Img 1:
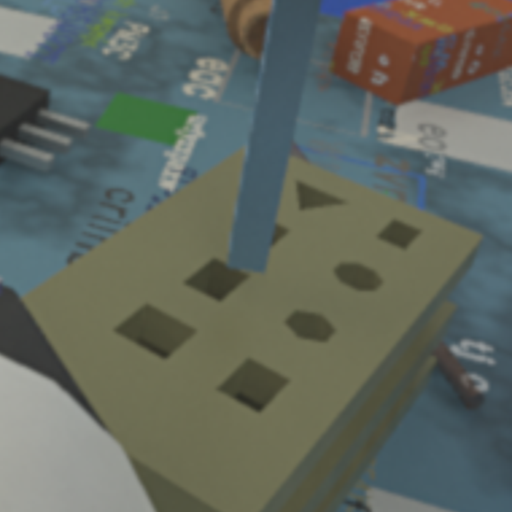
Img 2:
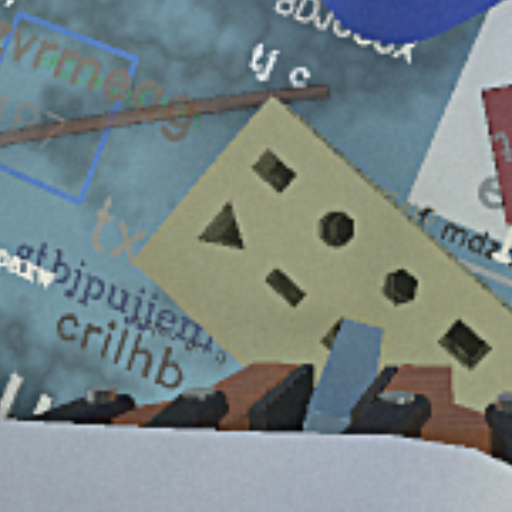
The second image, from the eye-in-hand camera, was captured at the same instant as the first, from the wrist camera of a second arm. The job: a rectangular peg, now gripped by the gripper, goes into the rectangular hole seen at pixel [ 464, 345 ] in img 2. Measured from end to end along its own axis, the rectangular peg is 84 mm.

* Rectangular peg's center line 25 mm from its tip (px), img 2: [354, 357]
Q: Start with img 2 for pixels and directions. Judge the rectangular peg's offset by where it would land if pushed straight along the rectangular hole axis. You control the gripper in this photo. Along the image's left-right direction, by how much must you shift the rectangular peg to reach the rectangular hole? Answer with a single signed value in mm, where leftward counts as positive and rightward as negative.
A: -24.6 mm
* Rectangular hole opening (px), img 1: [253, 384]
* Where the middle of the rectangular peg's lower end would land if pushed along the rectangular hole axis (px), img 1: [237, 293]
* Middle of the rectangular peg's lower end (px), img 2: [360, 336]
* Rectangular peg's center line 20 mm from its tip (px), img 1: [264, 162]
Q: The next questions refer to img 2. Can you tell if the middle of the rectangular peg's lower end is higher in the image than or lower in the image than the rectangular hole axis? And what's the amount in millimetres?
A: Higher, 3.1 mm
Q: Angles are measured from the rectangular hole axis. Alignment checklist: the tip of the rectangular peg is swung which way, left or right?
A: left
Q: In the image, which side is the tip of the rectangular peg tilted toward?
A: Left
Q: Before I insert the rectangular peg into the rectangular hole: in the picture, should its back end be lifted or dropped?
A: Lifted
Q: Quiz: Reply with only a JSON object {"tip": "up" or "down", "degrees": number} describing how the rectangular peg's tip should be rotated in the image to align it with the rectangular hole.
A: {"tip": "down", "degrees": 4}
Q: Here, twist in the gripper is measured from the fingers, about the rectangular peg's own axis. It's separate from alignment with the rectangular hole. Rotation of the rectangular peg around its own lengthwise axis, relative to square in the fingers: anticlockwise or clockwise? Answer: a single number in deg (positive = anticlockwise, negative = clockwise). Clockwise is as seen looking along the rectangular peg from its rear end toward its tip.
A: -16
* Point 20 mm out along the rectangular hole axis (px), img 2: [463, 355]
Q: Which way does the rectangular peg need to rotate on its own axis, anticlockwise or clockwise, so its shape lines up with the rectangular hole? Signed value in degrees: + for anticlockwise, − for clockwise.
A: -26
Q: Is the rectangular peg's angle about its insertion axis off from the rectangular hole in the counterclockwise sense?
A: Yes.
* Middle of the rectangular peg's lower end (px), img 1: [247, 254]
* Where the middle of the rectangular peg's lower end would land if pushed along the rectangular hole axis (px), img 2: [364, 333]
